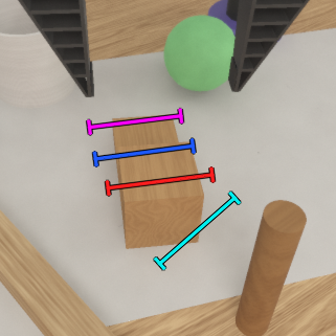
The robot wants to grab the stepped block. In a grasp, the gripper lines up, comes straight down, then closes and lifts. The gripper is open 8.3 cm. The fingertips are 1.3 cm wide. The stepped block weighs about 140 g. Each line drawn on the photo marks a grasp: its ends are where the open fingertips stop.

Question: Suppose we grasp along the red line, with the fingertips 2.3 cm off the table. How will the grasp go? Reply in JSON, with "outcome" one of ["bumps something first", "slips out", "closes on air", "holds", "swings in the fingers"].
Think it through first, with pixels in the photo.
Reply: Open fingertips: [108, 188] and [212, 174]
Way in: clear.
The fingers overlap it by 3.0 cm from their tips.
Width at the pads: 5.5 cm
Once gripped, the pads press on it head-on.
Weight: about 140 g
Center of mass: [154, 180], 0.4 cm horizontally from the middle of where it's gripped
The pads can hold that.
Answer: {"outcome": "holds"}
